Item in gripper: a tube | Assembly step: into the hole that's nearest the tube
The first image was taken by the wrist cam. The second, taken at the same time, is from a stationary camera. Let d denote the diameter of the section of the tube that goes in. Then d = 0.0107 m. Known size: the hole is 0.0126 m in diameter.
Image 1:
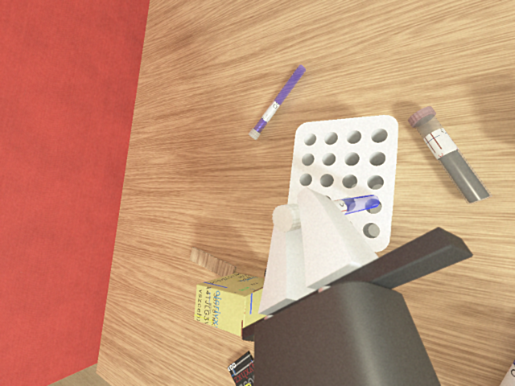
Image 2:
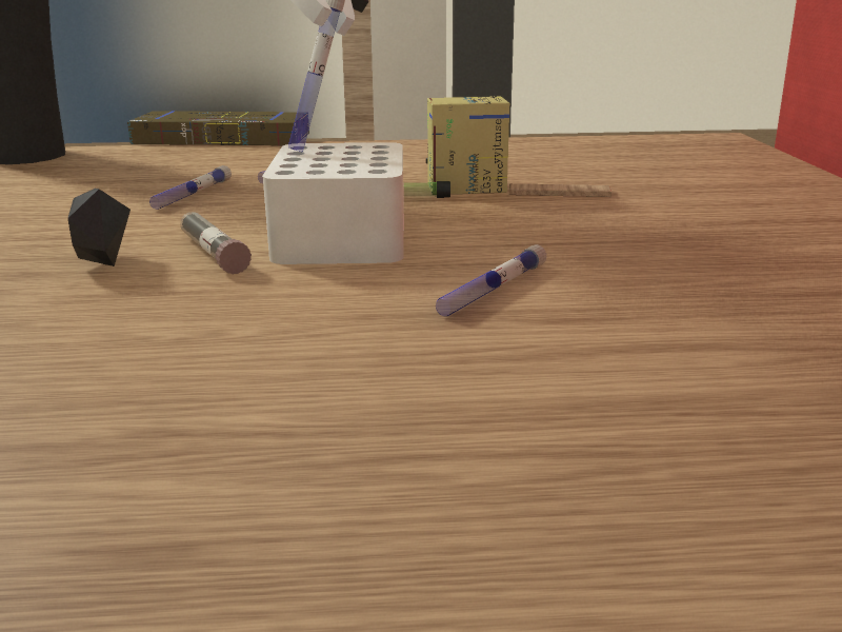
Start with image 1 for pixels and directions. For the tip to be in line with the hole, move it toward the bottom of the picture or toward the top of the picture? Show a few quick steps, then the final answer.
Tip at (373,201), hole at (373,206)
Gap along the axis ≈ 3.1 mm
Pushed straight in, it lands at (373,201)
Its miss has a component of 4.7 px toward the top of the picture
Scale that way ≈ 1.24 px/mm
Offset = 4.7 / 1.24 = 3.8 mm
=> down
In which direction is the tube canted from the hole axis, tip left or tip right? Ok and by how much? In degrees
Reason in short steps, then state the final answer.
Tip at (373,201)
50 mm back along its center line: (341,207)
If it were straight, that would be at (366,192)
The difference has a component of 27.0 px left
At about 1.7 px/mm, that's 27.0 / 1.7 = 15.9 mm
Its upper end leans asin(15.9 / 50) = 19° that way, so its tip points right
=> right, 19°
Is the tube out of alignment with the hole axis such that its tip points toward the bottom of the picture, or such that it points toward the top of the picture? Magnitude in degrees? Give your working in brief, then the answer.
Tip at (373,201)
50 mm back along its center line: (341,207)
If it were straight, that would be at (366,192)
The difference has a component of 12.5 px toward the bottom of the picture
At about 1.57 px/mm, that's 12.5 / 1.57 = 8.0 mm
Its upper end leans asin(8.0 / 50) = 9° that way, so its tip points toward the top of the picture
=> up, 9°
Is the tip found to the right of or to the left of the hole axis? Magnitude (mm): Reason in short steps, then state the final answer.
Tip at (373,201), hole at (373,206)
Gap along the axis ≈ 3.1 mm
Pushed straight in, it lands at (373,201)
Its miss has a component of 0.4 px right
Scale that way ≈ 1.38 px/mm
Offset = 0.4 / 1.38 = 0.3 mm
=> right, 0.3 mm
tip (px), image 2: (295,150)
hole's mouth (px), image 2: (295,153)
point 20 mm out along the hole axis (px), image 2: (294,124)
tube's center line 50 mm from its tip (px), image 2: (314,78)
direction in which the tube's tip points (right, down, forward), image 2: [-0.28, 0.95, 0.17]
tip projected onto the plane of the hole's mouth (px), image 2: (295,154)
